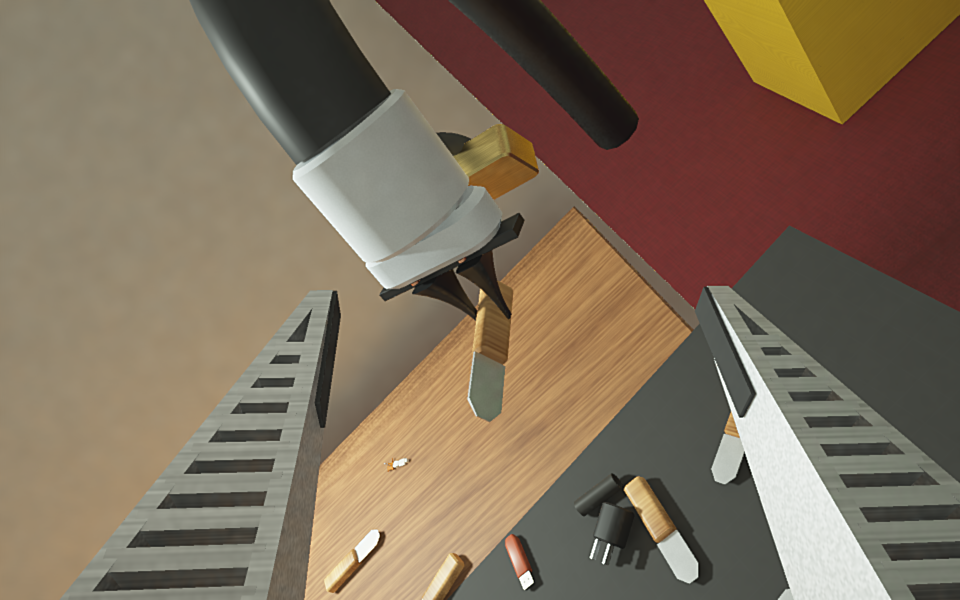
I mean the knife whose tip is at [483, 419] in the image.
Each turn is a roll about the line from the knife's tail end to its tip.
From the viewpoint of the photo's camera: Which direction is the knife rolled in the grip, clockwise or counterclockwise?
counterclockwise
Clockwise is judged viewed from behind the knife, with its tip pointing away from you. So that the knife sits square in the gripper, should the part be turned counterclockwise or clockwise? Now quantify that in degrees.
17° counterclockwise
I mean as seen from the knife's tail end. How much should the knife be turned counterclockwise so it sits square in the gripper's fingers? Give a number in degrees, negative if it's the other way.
17
